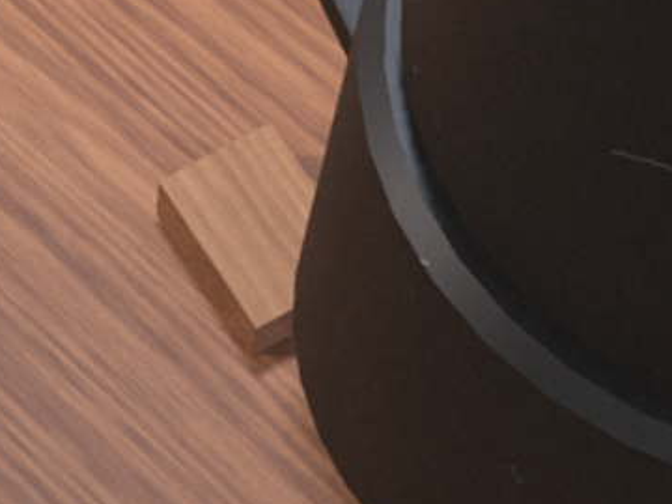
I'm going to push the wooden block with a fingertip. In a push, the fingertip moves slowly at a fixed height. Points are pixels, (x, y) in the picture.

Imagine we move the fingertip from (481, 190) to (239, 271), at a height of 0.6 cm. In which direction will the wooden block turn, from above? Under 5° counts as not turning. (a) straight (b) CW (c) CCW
b
